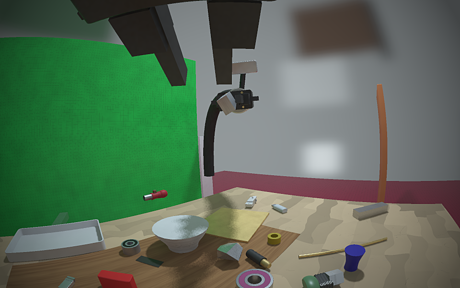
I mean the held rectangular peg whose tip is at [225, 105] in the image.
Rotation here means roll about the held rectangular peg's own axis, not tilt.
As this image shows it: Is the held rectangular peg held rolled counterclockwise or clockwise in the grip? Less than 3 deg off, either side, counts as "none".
Counterclockwise
